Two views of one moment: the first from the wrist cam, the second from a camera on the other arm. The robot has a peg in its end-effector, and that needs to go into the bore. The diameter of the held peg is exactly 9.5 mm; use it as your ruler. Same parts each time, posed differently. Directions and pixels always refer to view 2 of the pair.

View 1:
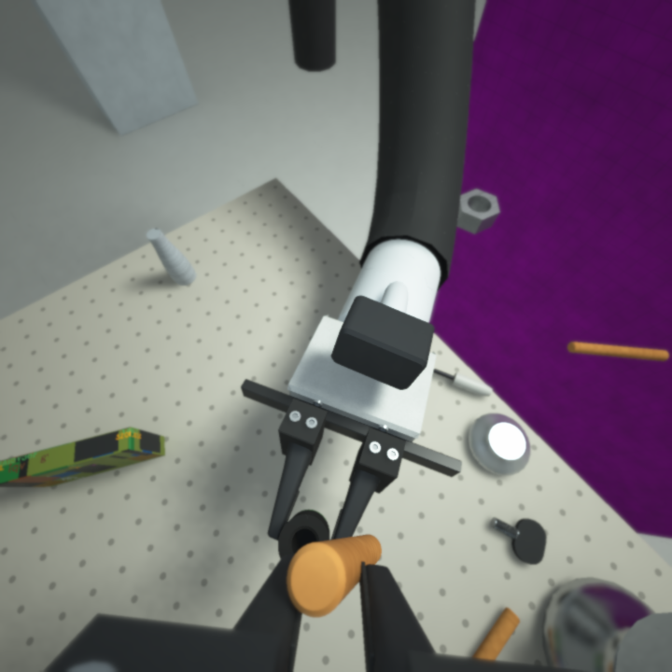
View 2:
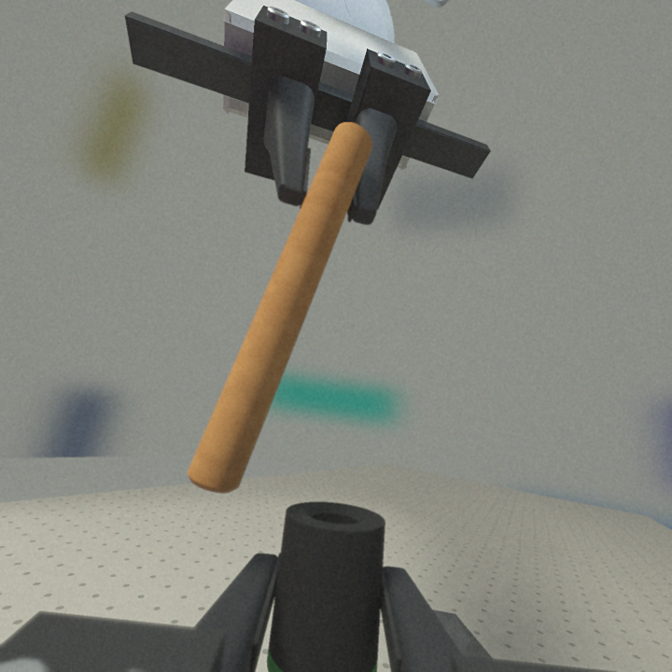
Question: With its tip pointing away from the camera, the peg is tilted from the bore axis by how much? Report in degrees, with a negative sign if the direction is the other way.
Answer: 4.0

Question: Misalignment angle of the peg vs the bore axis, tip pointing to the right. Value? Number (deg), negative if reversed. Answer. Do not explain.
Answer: -13.4
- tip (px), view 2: (211, 484)
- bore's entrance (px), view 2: (335, 514)
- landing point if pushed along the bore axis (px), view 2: (206, 512)
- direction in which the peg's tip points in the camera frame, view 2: [-0.33, 0.92, -0.21]

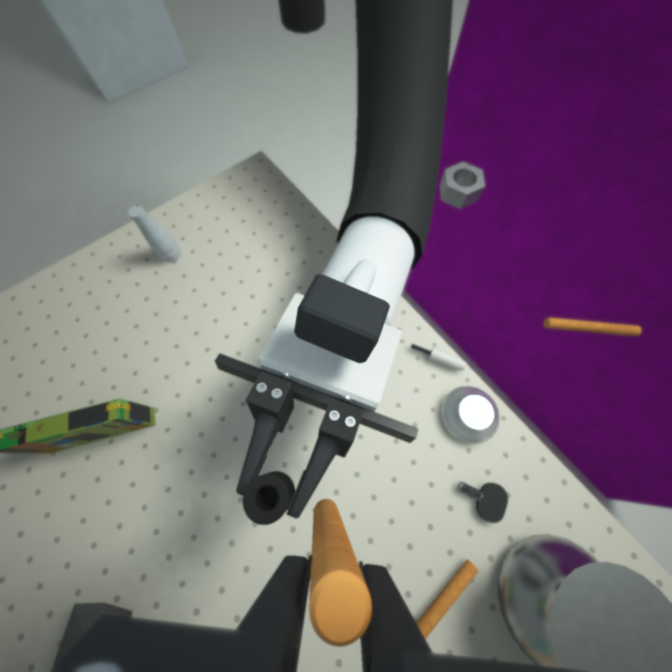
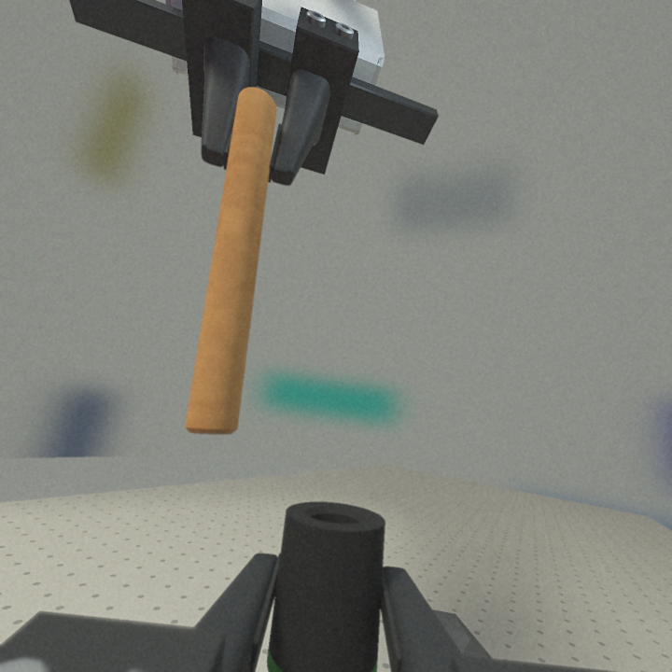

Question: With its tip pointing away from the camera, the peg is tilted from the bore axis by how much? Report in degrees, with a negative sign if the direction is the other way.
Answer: 0.3

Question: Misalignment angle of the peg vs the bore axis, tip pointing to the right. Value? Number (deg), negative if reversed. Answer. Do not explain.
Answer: 2.8
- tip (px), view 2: (211, 433)
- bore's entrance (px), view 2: (335, 514)
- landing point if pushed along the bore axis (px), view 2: (196, 509)
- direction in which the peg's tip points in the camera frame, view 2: [-0.05, 0.97, -0.24]
